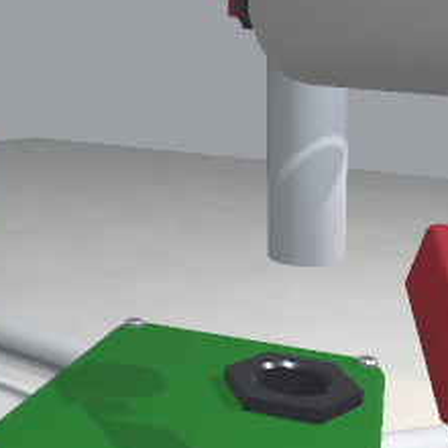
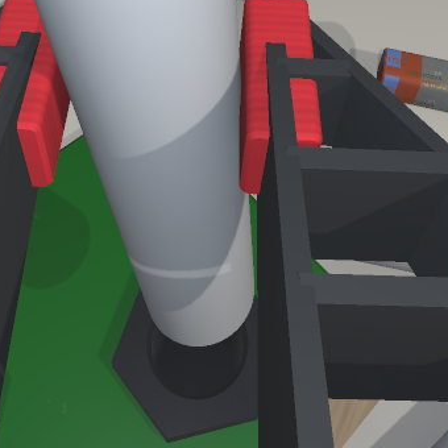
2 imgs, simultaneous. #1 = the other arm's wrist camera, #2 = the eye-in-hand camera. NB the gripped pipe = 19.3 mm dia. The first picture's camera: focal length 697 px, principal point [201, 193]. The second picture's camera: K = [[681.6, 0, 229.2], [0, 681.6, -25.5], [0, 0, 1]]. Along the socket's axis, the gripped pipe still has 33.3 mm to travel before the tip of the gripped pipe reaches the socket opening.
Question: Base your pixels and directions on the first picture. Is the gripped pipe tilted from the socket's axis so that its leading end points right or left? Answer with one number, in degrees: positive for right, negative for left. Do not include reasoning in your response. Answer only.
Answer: 5

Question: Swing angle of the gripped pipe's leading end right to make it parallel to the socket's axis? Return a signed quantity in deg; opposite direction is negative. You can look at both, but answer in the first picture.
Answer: -5

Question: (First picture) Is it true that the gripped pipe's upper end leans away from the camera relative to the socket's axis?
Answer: no

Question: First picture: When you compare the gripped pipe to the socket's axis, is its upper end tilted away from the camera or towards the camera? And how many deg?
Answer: towards, 4 degrees

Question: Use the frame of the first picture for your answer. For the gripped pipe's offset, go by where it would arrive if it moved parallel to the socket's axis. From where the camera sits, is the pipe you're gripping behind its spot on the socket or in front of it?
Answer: In front

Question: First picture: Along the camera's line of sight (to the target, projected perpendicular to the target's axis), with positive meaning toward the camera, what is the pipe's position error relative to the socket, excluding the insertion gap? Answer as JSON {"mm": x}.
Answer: {"mm": 1.2}
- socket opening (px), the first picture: [292, 378]
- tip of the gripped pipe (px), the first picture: [306, 254]
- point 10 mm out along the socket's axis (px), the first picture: [296, 341]
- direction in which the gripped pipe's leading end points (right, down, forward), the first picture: [0.03, 0.98, 0.20]
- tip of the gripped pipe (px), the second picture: [200, 287]
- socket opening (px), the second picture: [197, 341]
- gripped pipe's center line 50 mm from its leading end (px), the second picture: [168, 133]
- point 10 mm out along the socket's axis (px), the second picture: [198, 325]
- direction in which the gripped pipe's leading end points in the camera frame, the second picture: [0.05, 0.71, 0.70]
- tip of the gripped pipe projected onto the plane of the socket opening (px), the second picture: [195, 347]
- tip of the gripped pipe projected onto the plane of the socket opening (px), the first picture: [294, 380]

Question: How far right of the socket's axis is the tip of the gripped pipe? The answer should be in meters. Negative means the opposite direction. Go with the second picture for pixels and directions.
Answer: -0.0003

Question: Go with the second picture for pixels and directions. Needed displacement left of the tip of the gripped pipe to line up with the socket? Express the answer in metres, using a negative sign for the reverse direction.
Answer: -0.0003
